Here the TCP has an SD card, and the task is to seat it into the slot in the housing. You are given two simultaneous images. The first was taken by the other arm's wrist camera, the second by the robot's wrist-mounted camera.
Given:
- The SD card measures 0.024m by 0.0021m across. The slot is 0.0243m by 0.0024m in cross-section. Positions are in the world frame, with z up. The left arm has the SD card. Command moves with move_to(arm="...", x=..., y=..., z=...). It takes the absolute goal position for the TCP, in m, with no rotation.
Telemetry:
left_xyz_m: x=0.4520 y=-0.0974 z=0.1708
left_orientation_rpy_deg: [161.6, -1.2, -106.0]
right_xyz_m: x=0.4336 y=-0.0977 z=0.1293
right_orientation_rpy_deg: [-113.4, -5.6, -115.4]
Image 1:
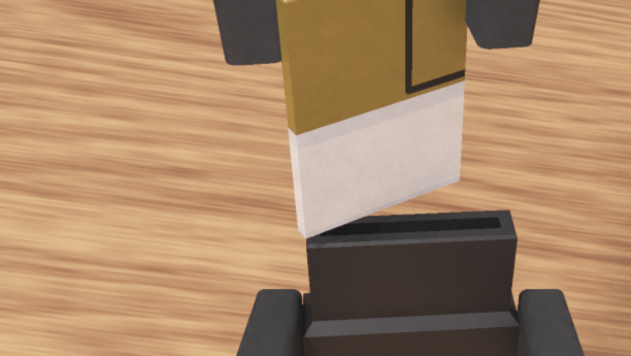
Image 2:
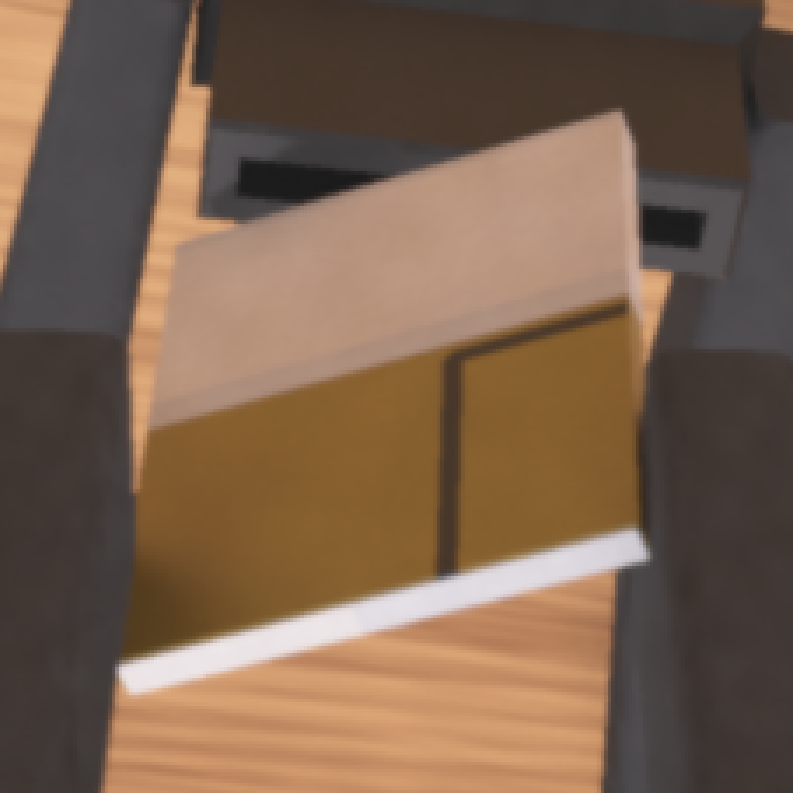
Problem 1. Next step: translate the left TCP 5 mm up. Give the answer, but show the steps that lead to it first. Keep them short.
Now at x=0.4520 y=-0.0974 z=0.1708
Move by x=0.0000 y=0.0000 z=0.0050
x: 0.4520 + 0.0000 = 0.4520
y: -0.0974 + 0.0000 = -0.0974
z: 0.1708 + 0.0050 = 0.1758
Answer: move_to(arm="left", x=0.4520, y=-0.0974, z=0.1758)
